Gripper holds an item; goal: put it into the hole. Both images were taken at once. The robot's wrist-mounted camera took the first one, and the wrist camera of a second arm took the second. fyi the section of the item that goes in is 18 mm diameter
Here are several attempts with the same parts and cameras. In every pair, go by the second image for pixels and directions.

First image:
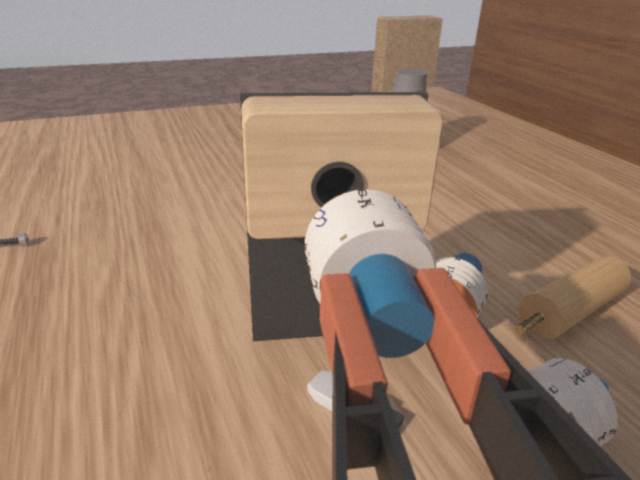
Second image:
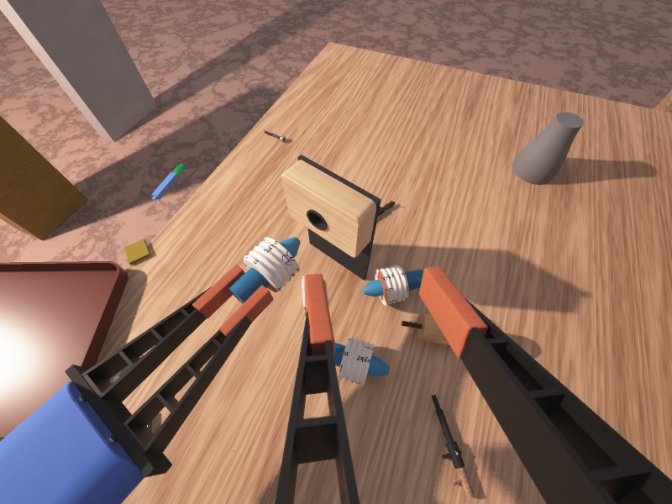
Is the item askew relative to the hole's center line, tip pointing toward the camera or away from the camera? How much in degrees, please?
0°

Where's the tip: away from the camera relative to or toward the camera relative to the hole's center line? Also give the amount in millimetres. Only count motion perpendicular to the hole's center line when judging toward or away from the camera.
0.1 mm toward
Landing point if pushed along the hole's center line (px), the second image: (316, 221)

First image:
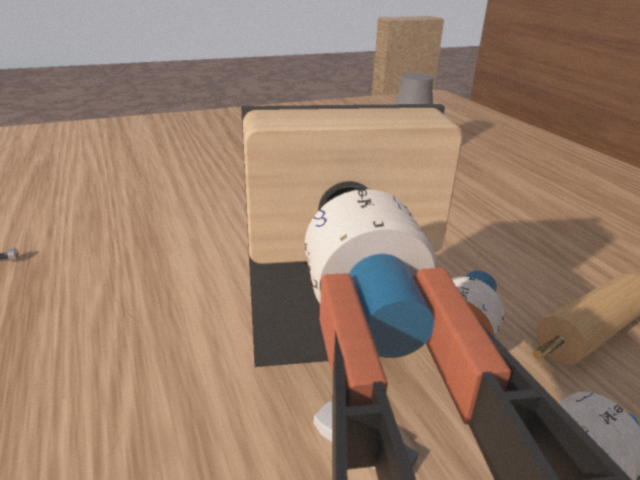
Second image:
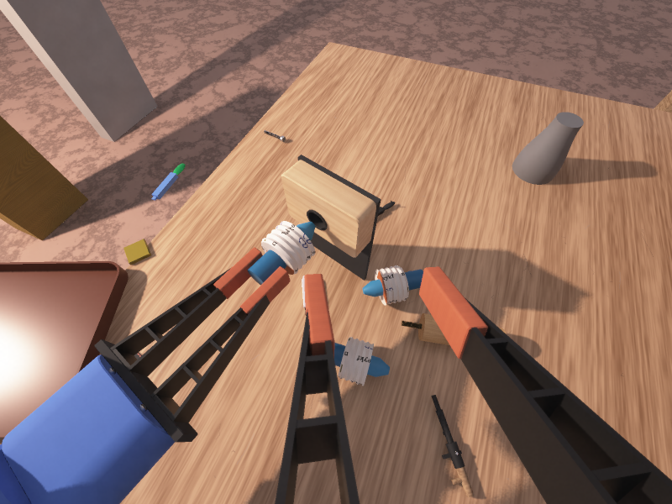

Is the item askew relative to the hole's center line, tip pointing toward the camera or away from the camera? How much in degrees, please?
0°

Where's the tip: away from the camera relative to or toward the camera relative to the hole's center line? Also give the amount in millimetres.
0.0 mm
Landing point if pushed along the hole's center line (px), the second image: (316, 220)

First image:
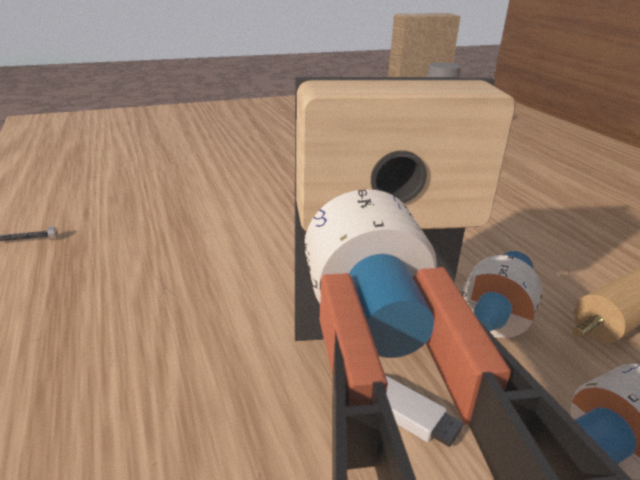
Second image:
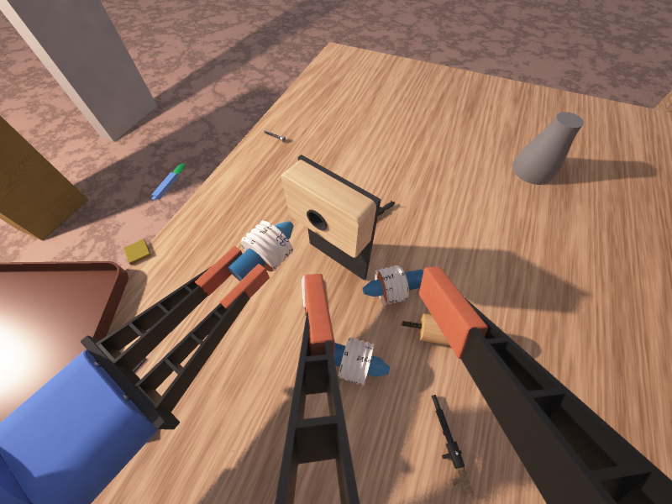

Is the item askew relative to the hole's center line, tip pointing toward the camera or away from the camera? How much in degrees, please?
1° away

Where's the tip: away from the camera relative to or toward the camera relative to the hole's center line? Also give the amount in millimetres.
19.5 mm away
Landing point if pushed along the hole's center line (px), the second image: (299, 215)

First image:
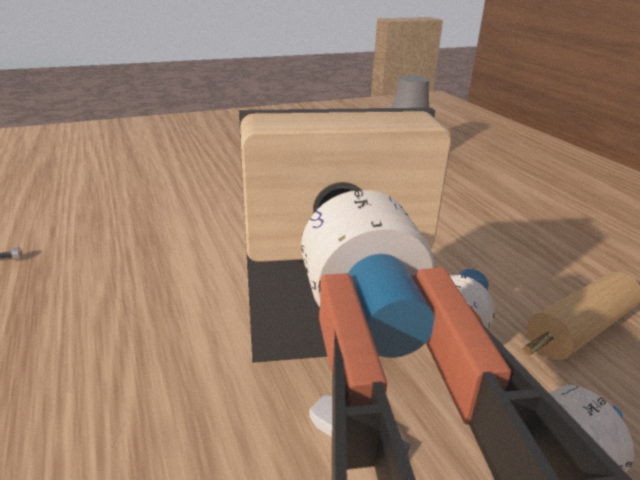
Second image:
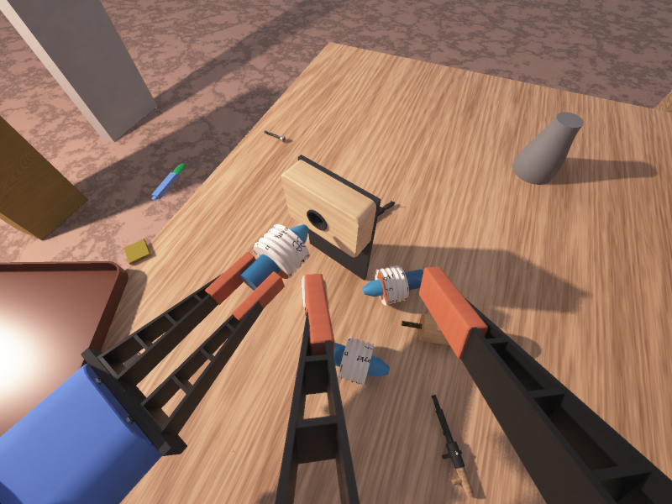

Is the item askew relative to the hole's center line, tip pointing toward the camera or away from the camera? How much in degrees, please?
1° away

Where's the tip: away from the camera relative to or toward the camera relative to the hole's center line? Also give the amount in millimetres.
2.4 mm toward
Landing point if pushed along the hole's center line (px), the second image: (315, 218)
